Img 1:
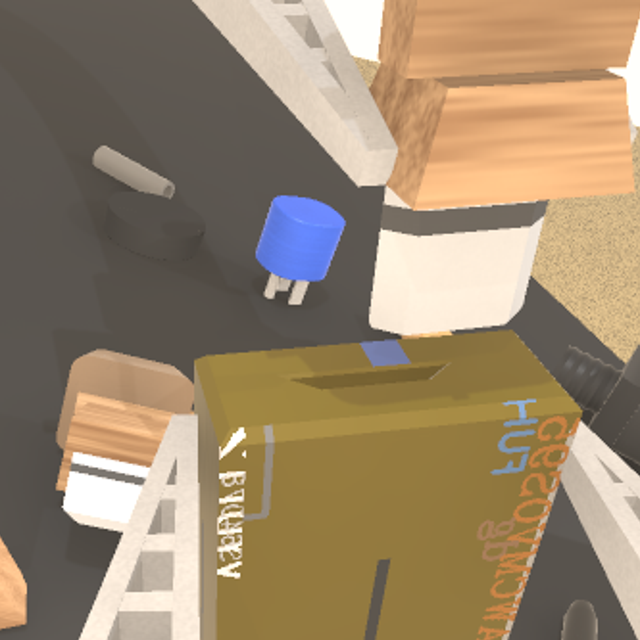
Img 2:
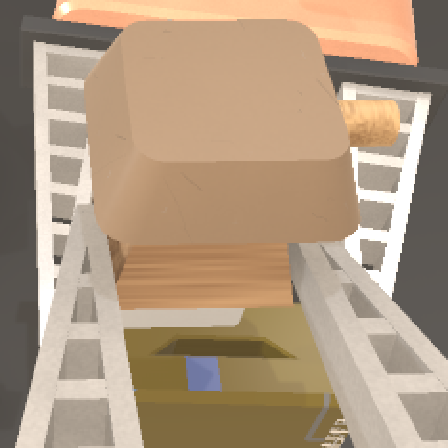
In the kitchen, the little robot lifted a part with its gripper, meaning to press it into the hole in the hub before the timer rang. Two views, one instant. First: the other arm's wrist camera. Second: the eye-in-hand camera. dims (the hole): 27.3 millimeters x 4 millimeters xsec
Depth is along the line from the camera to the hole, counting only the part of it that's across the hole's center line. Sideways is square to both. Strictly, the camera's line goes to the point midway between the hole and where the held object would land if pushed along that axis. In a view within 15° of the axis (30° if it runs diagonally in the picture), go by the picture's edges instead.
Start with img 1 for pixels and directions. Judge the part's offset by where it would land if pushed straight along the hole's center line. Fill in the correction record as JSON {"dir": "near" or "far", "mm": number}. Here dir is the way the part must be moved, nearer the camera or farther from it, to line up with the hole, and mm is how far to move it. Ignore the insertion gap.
{"dir": "near", "mm": 4.5}
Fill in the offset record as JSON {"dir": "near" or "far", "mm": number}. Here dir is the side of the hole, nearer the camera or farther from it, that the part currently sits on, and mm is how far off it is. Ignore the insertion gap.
{"dir": "far", "mm": 4.5}
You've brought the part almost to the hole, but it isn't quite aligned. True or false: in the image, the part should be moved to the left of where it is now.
True
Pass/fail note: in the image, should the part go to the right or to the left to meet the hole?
To the left
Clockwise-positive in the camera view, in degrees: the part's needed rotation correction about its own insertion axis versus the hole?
2.7°
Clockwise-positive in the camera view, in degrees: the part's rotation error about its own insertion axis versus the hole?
-2.7°
